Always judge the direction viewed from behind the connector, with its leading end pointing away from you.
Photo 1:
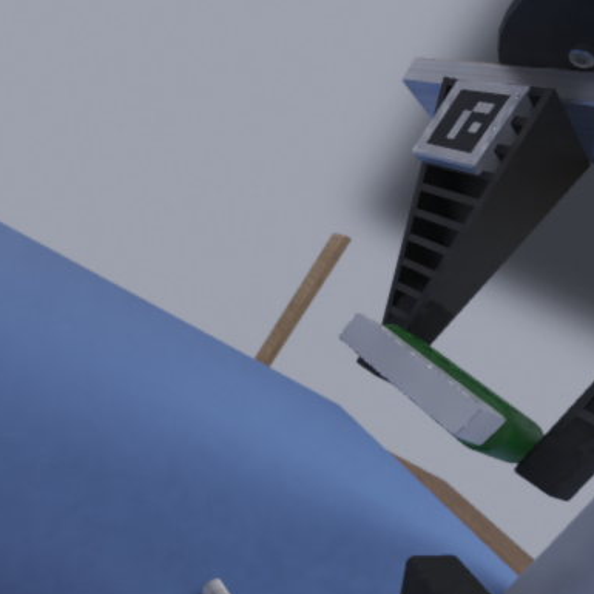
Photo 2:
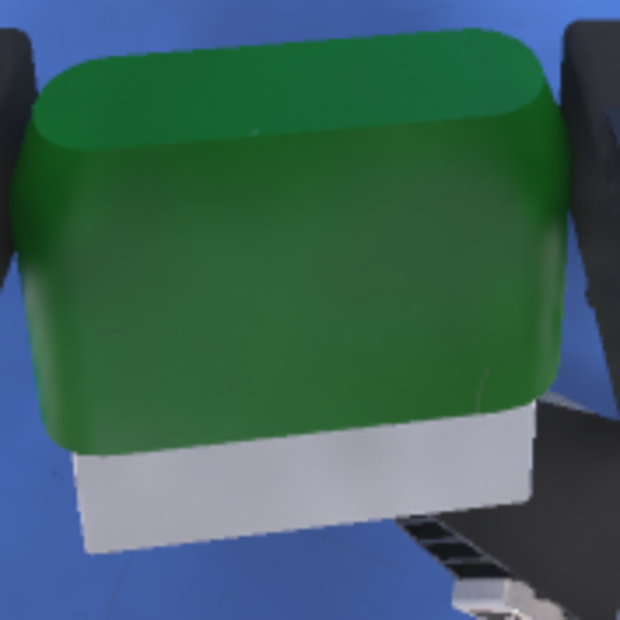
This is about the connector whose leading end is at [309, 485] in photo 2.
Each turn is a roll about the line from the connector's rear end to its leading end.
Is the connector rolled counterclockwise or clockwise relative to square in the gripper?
Counterclockwise
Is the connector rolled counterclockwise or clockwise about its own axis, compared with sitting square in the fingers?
Counterclockwise
